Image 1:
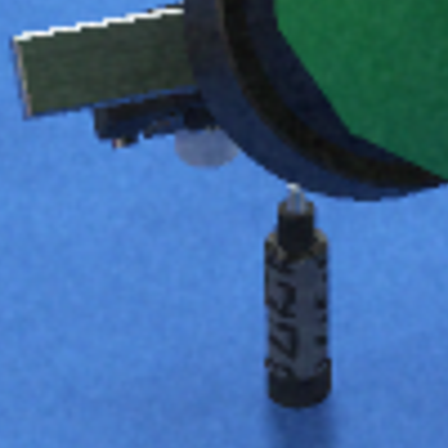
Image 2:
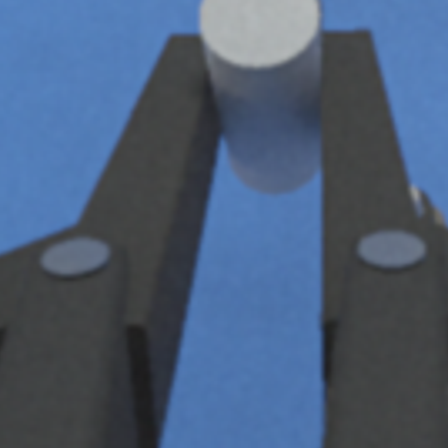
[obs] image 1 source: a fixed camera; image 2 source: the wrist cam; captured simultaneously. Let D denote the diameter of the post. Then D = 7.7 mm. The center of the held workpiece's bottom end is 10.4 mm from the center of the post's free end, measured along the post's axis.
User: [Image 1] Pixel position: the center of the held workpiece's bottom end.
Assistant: (207, 151)

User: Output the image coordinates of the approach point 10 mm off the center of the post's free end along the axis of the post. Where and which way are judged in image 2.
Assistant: (412, 159)

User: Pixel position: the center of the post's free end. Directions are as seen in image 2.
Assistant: (409, 194)

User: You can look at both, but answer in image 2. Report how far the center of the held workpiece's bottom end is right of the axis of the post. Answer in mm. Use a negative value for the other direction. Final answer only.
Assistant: -16.3

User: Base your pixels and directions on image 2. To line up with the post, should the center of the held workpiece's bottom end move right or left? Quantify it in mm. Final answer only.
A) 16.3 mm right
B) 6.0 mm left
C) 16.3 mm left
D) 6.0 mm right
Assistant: A

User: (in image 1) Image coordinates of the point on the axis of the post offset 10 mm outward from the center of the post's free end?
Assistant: (295, 140)

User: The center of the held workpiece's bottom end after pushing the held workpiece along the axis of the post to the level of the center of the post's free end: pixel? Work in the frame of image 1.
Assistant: (208, 198)

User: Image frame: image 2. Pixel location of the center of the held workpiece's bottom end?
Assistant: (276, 151)

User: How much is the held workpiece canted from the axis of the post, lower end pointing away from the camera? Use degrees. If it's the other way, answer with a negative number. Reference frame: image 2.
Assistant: 0

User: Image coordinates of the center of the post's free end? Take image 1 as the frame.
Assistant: (295, 186)

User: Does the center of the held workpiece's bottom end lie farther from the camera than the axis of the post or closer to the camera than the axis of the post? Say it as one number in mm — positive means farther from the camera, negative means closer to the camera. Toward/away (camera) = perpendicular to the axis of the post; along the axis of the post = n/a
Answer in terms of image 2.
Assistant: 1.0

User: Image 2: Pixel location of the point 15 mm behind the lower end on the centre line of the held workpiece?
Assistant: (268, 89)

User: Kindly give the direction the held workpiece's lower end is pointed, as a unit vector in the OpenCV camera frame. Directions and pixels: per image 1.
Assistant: [-0.02, 0.86, 0.50]

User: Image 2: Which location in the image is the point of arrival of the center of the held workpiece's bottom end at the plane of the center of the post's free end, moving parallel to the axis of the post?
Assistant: (280, 188)

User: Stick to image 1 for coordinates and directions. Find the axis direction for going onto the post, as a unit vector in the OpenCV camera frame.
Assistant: [-0.02, 0.86, 0.50]

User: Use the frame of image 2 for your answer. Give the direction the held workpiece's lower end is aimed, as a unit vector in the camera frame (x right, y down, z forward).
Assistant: [0.02, 0.53, 0.85]

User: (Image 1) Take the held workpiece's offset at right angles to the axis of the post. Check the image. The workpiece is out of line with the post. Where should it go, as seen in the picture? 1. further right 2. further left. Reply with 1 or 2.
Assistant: 1

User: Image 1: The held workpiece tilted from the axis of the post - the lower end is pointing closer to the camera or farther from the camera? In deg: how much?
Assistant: 0°
